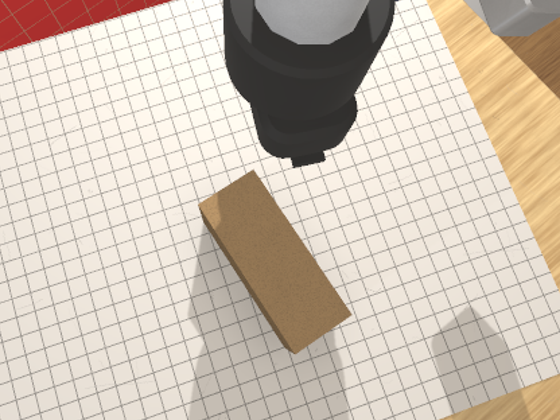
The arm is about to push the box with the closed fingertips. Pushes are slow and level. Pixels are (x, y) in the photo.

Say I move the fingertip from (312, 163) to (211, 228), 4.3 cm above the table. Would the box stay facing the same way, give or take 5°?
No
